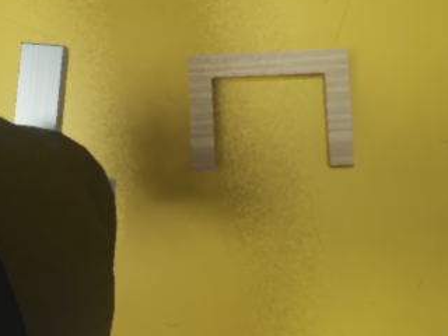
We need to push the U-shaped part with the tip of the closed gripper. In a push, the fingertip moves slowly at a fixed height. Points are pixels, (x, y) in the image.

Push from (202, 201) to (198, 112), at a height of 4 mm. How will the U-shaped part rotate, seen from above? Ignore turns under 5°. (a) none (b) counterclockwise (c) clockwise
c

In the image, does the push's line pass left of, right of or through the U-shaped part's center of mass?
Left of it

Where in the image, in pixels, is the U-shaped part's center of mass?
(268, 95)

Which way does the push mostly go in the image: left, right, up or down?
up
